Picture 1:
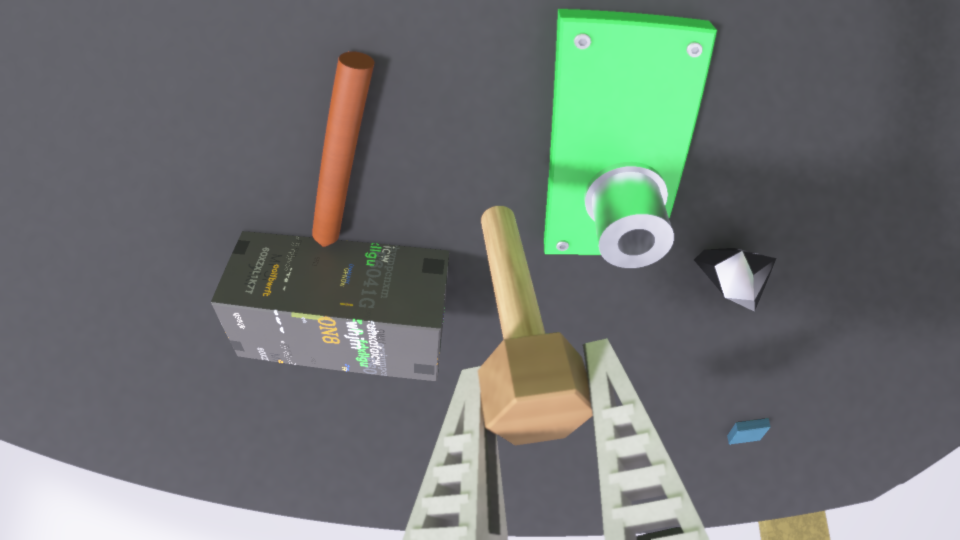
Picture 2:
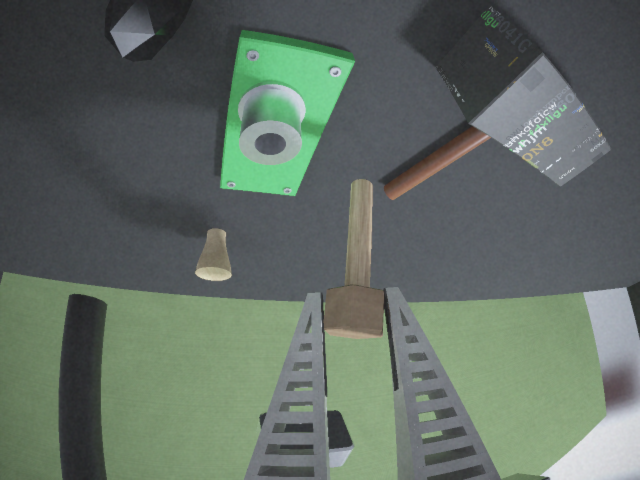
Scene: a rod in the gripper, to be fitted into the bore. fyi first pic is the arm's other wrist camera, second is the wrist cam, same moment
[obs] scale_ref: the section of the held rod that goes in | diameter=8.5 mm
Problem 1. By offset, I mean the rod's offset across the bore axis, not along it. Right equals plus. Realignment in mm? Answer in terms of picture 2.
-31.5 mm
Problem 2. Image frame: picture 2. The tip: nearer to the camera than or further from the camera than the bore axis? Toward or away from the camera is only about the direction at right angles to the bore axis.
Further
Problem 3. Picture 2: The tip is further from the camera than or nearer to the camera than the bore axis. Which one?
Further
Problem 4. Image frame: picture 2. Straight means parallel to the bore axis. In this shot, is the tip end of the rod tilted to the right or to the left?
It's tilted to the right.
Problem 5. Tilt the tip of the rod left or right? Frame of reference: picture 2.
Left
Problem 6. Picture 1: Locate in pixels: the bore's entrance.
x=636, y=242
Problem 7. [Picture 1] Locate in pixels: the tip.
x=497, y=217
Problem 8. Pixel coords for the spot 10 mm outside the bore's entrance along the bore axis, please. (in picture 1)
x=642, y=269
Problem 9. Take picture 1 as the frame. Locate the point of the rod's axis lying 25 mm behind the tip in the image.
x=513, y=289
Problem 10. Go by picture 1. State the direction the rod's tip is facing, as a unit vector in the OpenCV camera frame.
[-0.12, -0.70, 0.70]
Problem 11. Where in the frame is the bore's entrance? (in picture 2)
x=270, y=144
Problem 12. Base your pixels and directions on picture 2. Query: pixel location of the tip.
x=361, y=184
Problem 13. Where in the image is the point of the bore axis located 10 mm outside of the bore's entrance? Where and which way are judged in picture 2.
x=269, y=166
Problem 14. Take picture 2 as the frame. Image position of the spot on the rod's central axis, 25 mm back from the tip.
x=359, y=241
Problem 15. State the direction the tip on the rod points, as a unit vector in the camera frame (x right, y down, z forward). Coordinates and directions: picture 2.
[0.10, -0.89, 0.45]
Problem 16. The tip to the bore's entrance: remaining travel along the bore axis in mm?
2.7 mm
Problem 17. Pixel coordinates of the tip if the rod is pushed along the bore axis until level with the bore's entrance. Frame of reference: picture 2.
x=360, y=179
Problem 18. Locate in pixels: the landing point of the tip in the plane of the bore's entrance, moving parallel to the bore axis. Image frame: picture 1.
x=497, y=210
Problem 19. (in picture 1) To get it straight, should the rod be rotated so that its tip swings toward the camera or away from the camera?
Toward the camera
